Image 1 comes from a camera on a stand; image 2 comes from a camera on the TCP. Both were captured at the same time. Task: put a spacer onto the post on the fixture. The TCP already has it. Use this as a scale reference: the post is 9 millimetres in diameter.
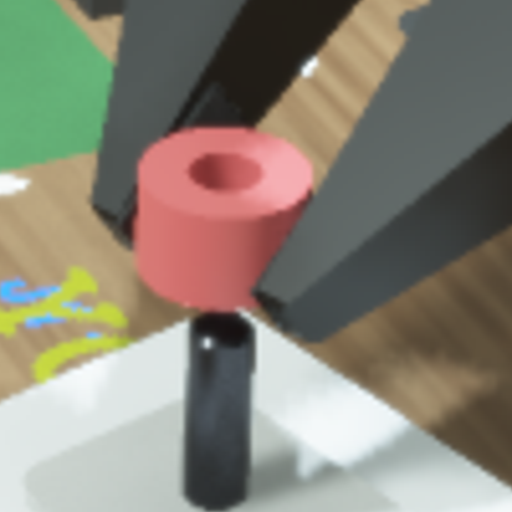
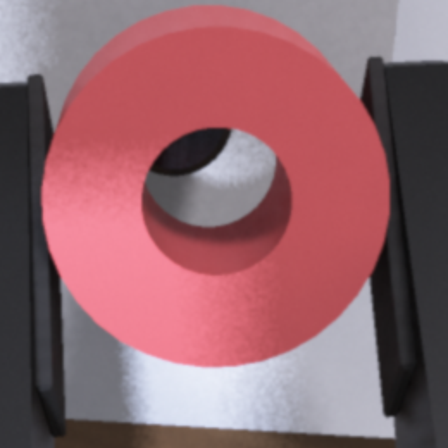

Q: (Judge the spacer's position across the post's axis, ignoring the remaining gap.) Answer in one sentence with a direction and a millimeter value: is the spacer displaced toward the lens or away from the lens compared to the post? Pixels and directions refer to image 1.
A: It is displaced 2.9 mm away from the lens.
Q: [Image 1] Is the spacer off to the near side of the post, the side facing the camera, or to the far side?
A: far
